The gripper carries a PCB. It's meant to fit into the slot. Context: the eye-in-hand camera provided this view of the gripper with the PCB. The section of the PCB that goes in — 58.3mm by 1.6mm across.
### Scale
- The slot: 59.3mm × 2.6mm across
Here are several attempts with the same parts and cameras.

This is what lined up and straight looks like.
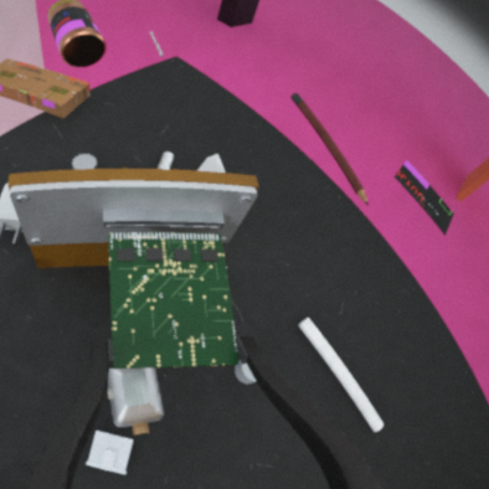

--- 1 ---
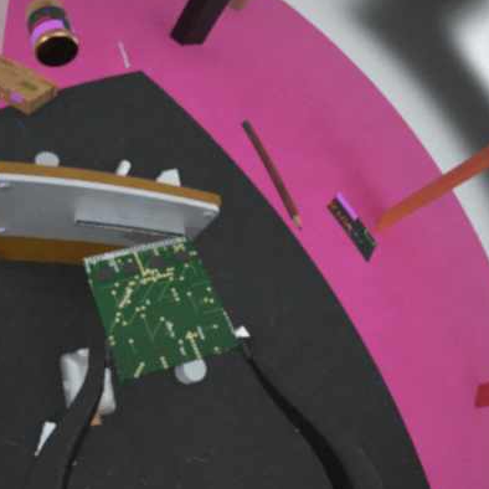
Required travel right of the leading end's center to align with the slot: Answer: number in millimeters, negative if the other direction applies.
-2
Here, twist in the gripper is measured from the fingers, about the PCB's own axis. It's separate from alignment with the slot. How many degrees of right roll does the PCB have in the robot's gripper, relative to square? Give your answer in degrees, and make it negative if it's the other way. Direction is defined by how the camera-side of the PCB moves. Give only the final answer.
-1
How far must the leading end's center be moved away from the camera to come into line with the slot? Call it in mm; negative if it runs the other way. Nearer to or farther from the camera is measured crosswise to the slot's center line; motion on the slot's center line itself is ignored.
4
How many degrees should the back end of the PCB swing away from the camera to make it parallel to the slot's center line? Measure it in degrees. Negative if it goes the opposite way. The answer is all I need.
9
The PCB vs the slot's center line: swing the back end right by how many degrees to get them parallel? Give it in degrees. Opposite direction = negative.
-15
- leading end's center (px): (135, 247)
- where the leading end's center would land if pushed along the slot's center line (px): (134, 225)

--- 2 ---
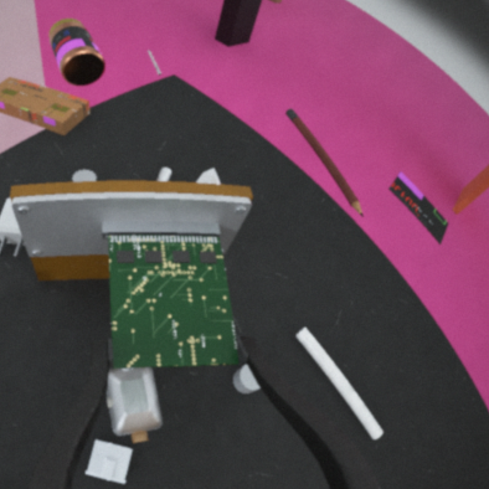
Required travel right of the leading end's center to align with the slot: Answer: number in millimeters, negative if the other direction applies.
-1
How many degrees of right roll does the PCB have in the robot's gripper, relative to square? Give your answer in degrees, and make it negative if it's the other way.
0
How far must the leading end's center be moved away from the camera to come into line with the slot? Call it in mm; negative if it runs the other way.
4
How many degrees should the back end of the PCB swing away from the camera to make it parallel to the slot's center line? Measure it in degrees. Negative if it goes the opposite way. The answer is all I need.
0
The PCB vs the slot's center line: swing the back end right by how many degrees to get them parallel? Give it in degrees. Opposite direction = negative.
0
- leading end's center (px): (164, 236)
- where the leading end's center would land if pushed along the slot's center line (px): (164, 231)
